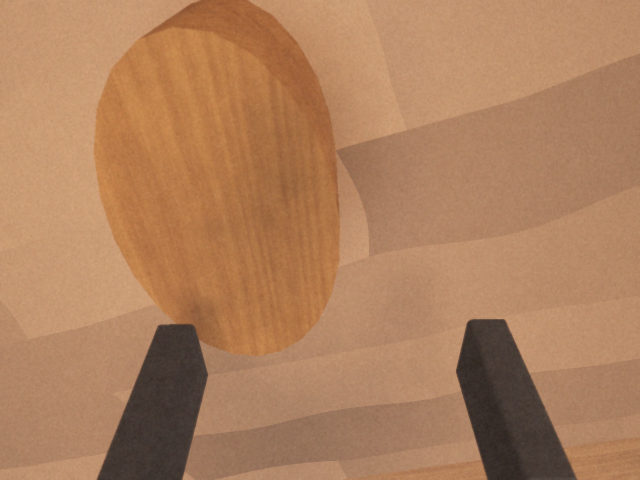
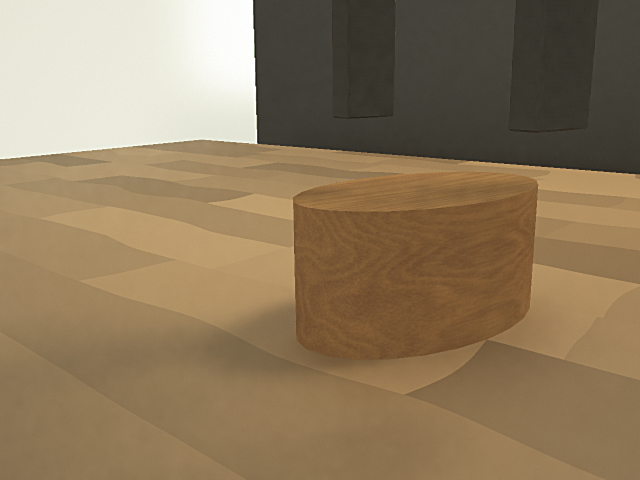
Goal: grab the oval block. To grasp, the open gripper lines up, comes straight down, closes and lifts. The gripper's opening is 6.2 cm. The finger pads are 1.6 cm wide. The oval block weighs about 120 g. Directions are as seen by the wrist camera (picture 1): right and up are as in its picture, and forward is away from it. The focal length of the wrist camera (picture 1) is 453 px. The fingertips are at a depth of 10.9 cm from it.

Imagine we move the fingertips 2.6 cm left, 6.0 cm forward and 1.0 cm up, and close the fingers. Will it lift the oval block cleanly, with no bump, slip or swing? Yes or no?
No

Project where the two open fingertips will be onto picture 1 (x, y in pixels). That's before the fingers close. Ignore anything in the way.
[174, 284] and [340, 281]

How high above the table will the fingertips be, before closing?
1.4 cm
